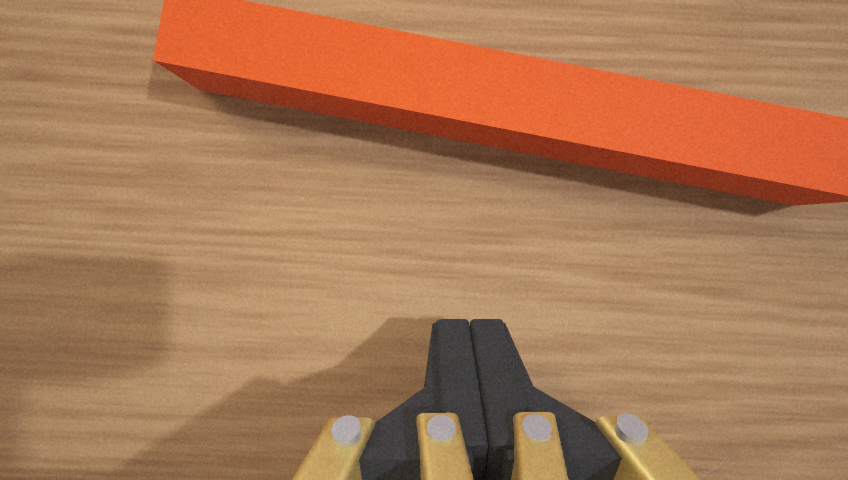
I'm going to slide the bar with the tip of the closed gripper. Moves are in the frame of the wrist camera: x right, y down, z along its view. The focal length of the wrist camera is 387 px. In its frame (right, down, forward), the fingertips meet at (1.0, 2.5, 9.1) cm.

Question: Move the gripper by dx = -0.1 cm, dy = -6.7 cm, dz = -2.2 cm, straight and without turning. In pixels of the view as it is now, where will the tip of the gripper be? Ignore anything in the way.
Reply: (476, 7)

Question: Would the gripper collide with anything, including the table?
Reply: No

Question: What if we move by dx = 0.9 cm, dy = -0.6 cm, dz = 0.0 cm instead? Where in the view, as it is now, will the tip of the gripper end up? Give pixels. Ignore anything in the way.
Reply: (507, 320)

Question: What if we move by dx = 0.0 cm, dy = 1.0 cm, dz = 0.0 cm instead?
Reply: (466, 390)
